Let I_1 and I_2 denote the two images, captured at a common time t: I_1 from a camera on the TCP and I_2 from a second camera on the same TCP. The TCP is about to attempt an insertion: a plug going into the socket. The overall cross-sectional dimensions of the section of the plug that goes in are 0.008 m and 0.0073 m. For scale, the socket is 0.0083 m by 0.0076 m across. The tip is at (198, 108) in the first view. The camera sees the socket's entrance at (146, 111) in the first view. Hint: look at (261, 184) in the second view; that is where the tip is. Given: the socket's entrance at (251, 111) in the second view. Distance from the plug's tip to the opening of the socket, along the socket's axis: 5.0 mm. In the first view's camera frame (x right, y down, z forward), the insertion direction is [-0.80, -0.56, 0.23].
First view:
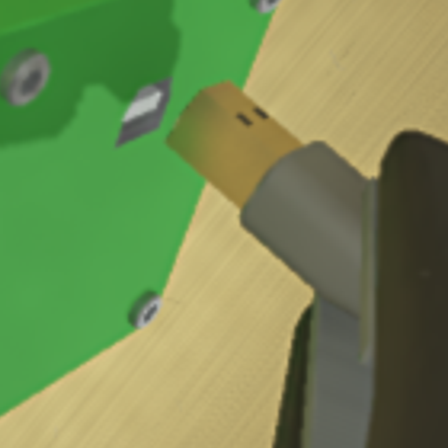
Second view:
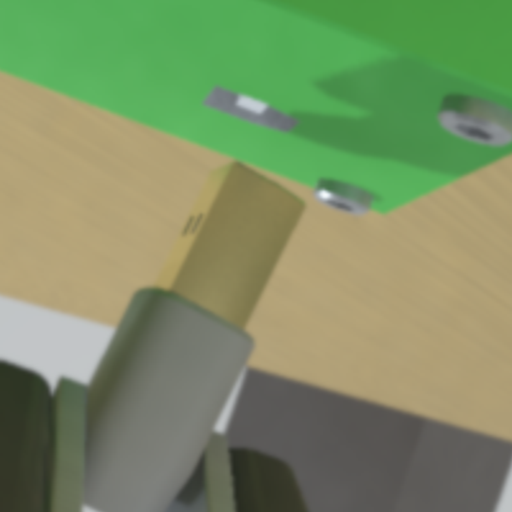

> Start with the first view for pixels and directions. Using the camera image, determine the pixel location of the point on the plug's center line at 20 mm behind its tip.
(335, 228)

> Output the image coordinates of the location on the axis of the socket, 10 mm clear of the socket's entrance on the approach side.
(215, 159)

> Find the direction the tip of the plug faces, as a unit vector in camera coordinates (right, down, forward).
[-0.75, -0.65, 0.15]

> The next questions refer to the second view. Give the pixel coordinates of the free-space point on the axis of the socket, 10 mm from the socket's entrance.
(211, 226)

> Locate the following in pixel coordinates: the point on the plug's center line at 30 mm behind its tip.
(99, 506)

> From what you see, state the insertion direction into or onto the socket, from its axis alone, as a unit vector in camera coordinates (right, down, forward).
[0.33, -0.94, 0.01]

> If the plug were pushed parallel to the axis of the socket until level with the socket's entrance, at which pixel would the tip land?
(280, 127)

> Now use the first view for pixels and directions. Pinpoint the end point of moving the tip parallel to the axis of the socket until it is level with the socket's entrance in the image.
(163, 84)

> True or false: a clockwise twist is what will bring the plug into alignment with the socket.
False

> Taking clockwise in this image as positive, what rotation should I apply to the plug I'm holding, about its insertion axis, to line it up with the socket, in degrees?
-5.5°

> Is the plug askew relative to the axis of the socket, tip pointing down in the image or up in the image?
Up

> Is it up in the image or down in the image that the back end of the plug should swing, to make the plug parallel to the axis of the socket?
Up

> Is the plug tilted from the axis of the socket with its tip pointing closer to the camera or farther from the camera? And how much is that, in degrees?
Closer, 4.6 degrees

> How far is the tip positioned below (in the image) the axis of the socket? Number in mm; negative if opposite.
-3.4

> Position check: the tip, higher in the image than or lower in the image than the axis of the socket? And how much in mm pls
Higher, 3.4 mm
